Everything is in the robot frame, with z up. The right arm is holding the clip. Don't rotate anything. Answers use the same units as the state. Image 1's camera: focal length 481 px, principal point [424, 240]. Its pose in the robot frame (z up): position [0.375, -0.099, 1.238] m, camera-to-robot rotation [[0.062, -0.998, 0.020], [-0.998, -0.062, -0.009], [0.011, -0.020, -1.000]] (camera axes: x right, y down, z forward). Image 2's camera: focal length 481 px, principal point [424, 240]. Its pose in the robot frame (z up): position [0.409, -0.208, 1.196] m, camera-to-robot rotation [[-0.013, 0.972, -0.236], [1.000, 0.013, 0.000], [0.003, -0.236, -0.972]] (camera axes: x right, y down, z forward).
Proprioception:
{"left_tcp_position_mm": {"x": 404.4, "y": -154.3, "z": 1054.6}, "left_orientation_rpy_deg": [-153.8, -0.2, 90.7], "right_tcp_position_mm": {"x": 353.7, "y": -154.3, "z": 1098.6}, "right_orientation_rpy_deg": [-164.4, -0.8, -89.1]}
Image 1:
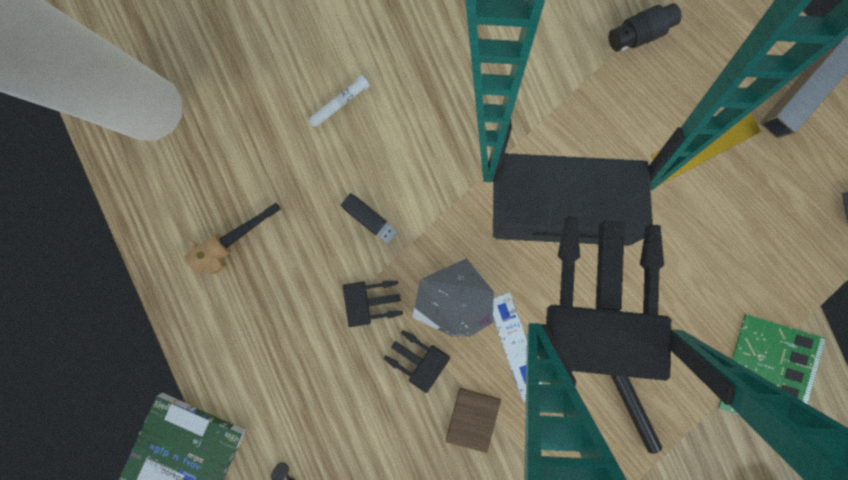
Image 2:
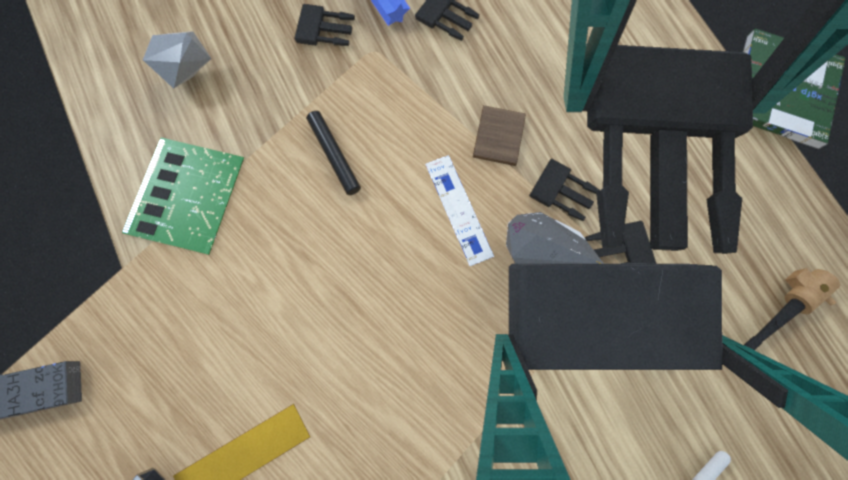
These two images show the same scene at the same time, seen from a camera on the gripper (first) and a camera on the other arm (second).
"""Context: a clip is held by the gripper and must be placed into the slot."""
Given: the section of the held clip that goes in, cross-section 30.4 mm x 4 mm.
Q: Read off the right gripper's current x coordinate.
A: 353.7
